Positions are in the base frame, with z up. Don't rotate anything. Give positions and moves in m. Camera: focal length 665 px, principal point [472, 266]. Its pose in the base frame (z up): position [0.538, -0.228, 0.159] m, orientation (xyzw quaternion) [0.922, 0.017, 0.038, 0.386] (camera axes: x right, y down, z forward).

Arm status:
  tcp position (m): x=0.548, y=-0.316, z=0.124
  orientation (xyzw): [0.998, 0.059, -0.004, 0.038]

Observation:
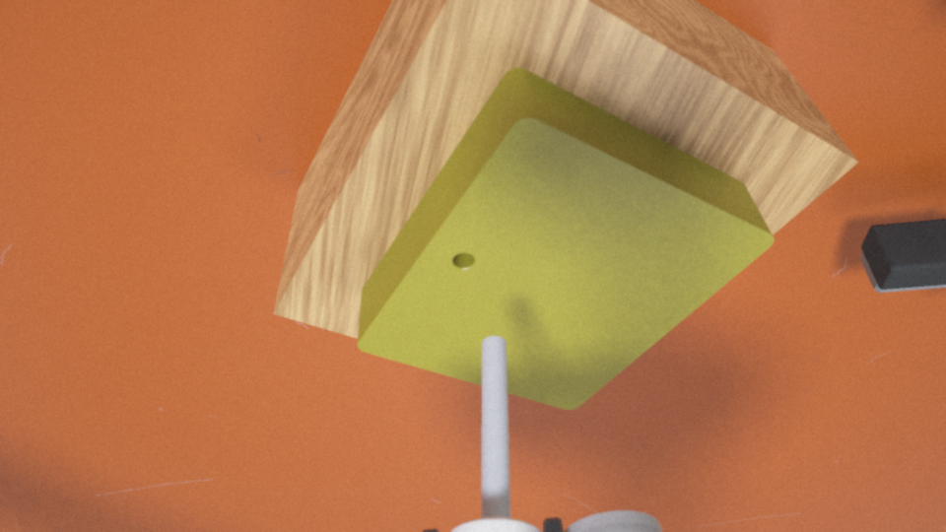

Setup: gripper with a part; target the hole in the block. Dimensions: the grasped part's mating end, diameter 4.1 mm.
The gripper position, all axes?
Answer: x=0.548, y=-0.316, z=0.124

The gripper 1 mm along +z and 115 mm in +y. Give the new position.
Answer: x=0.548, y=-0.201, z=0.125

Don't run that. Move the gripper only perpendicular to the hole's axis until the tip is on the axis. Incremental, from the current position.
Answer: x=-0.004, y=-0.006, z=0.000
